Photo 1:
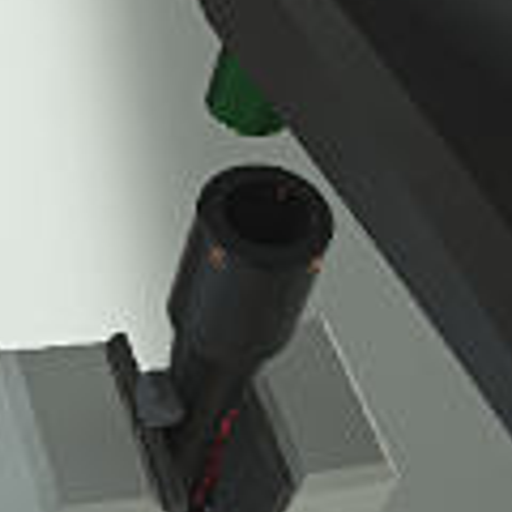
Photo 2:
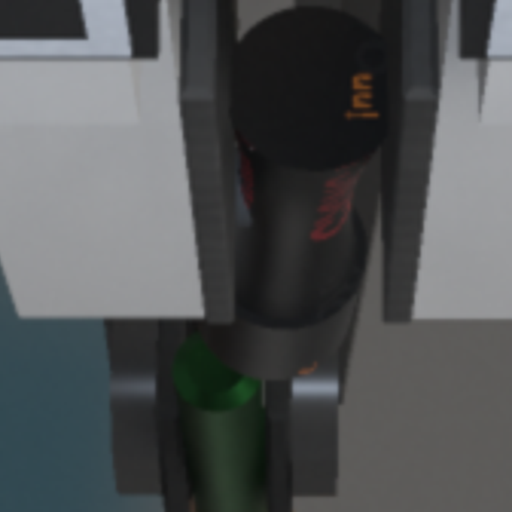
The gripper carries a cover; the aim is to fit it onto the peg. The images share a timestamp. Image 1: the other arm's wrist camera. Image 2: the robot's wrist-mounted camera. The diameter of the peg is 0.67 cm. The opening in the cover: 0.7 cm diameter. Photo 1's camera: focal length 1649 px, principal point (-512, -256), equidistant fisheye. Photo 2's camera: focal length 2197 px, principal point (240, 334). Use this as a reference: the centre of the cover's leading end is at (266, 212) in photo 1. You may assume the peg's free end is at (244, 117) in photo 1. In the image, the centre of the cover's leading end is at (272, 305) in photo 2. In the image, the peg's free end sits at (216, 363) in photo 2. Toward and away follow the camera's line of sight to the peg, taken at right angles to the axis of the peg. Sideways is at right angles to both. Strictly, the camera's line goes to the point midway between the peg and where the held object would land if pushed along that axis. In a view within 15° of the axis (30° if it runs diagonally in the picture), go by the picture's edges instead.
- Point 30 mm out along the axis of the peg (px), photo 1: (143, 389)
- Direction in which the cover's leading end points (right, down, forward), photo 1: [-0.07, -0.85, -0.52]
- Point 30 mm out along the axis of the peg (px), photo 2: (197, 194)
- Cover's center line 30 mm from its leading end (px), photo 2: (303, 137)
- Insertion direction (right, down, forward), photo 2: [0.03, 0.35, 0.94]
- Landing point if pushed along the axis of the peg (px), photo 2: (273, 349)
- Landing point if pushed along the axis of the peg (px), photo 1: (300, 123)
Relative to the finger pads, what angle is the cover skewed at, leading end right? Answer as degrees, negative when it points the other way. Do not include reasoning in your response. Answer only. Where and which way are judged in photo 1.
-4.3
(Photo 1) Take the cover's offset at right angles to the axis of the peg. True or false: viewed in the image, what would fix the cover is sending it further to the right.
False
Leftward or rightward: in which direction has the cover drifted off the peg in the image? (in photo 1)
Rightward
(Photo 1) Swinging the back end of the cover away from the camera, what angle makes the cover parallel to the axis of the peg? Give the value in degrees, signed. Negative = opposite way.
-4.9
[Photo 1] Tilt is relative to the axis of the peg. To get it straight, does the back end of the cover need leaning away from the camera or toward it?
Toward the camera
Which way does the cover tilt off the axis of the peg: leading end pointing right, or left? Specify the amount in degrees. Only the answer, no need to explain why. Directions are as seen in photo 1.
Left, 1.8°
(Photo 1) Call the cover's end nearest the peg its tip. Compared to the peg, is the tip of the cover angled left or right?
Left.
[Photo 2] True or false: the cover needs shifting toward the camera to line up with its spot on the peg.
True
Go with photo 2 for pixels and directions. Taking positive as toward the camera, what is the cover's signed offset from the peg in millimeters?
-0.7 mm
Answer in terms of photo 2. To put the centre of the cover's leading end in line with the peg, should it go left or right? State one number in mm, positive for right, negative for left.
-4.3
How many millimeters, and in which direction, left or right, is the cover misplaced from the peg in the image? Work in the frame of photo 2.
4.3 mm, right
